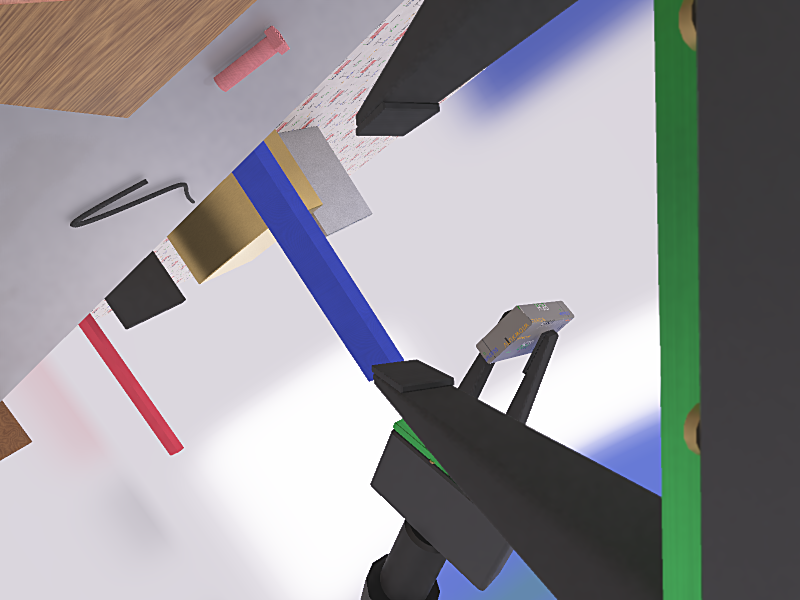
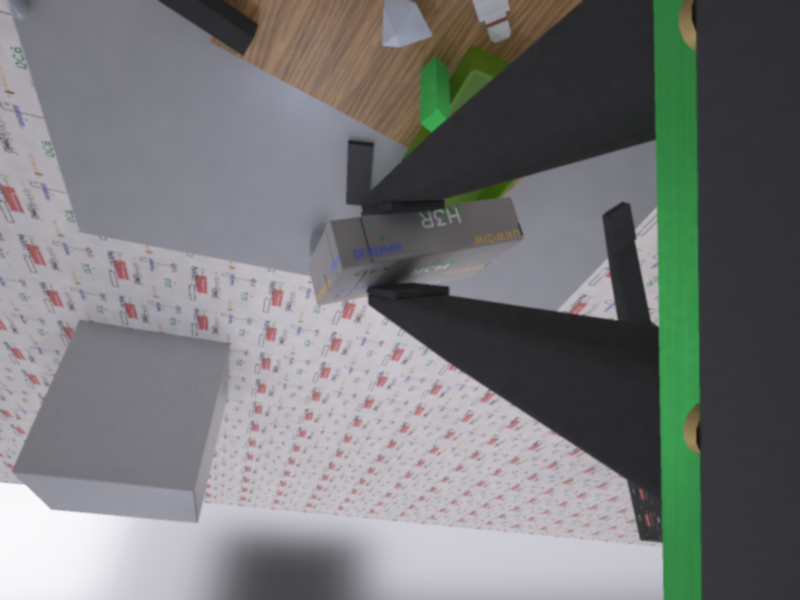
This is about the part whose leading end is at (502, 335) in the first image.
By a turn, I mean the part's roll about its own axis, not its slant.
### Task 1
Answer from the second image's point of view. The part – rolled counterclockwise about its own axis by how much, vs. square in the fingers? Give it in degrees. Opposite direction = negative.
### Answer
+19
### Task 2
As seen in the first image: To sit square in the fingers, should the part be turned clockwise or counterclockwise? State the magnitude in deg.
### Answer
19° counterclockwise
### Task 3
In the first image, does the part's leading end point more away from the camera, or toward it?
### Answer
Toward
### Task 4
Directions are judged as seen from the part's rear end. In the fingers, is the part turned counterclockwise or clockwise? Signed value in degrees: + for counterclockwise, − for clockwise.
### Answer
+19
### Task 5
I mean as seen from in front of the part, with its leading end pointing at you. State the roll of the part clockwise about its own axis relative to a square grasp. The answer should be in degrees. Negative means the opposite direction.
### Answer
+19
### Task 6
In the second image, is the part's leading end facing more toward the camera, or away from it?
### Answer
Away
